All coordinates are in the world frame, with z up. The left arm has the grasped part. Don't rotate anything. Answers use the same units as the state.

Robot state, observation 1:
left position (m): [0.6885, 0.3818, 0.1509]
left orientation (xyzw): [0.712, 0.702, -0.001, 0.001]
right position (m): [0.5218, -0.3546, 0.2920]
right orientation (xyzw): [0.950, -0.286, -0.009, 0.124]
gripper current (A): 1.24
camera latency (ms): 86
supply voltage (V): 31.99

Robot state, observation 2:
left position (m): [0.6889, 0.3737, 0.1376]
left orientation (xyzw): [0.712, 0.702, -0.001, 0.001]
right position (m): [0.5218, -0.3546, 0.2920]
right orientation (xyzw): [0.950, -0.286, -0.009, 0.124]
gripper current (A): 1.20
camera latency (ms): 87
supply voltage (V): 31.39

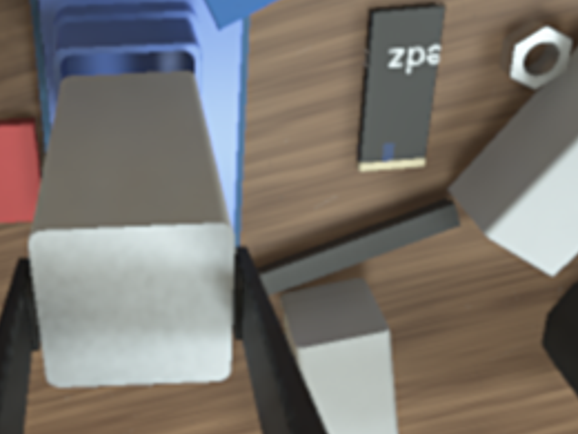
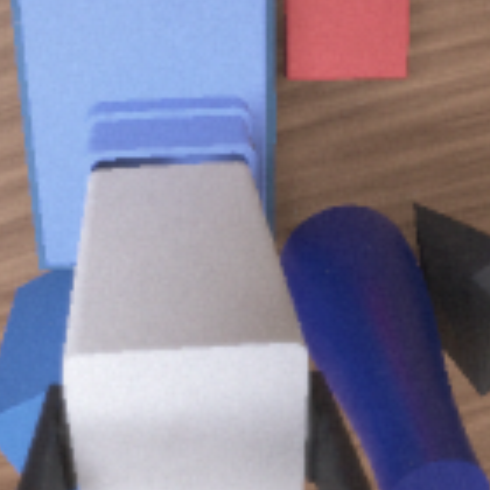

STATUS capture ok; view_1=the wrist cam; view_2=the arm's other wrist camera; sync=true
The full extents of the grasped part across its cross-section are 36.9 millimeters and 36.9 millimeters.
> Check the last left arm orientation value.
[0.712, 0.702, -0.001, 0.001]
